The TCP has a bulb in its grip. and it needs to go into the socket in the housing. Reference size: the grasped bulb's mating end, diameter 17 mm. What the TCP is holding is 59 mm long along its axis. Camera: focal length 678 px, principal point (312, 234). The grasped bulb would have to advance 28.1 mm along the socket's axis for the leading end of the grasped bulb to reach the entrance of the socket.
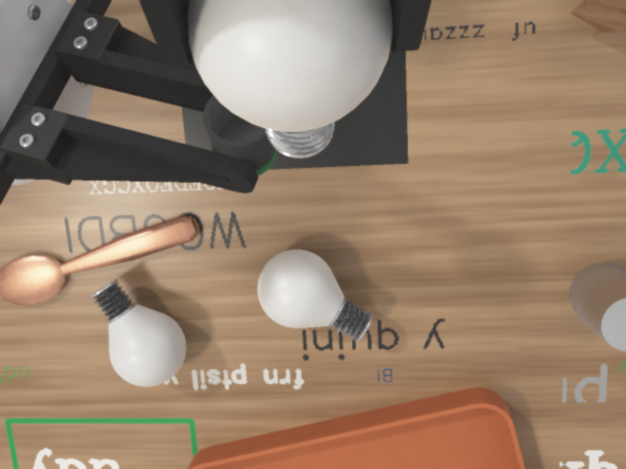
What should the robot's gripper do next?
Shift the bulb 15.9 mm left and 23.1 mm to the far side. Then guide it straight in.
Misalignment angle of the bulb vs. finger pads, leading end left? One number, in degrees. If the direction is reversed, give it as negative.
-1
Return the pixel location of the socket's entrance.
(238, 115)
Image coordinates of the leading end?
(300, 129)
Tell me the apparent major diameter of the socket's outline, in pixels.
60 px
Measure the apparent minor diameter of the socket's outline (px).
52 px
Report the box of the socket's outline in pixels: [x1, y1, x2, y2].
[208, 89, 268, 141]
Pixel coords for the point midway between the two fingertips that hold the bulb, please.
(291, 38)
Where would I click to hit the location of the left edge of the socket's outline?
(208, 119)
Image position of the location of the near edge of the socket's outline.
(241, 141)
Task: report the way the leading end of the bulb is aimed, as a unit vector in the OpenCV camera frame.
[0.03, 0.34, 0.94]
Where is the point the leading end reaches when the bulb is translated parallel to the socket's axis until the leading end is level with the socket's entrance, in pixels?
(303, 177)
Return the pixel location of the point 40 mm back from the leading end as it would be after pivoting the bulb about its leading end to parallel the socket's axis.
(294, 26)
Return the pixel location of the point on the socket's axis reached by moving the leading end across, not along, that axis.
(225, 59)
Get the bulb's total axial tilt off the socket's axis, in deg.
1 degree
